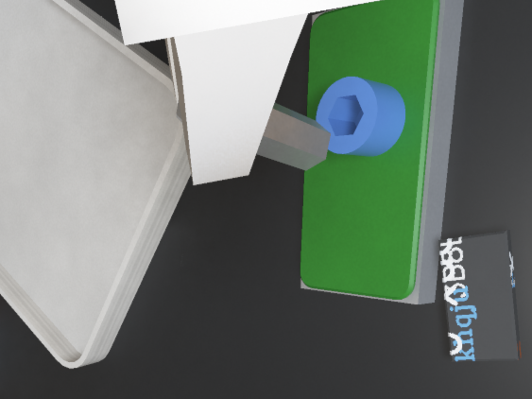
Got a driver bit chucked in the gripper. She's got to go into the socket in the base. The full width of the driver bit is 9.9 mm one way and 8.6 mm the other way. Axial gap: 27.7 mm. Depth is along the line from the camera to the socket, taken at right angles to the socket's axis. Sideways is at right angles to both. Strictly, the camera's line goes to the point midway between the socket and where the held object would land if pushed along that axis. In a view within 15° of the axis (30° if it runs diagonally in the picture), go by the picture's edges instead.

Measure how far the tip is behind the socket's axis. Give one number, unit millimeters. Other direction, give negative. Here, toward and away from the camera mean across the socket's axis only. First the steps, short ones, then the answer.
Tip at (312,146), socket at (345,115)
Gap along the axis ≈ 27.7 mm
Pushed straight in, it lands at (385,154)
Its miss has a component of 47.1 px toward the viewer
Scale that way ≈ 3.51 px/mm
Offset = 47.1 / 3.51 = 13.4 mm
Final answer: -13.4
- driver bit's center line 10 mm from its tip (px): (282,135)
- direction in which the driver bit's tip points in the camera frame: [0.71, -0.01, 0.70]
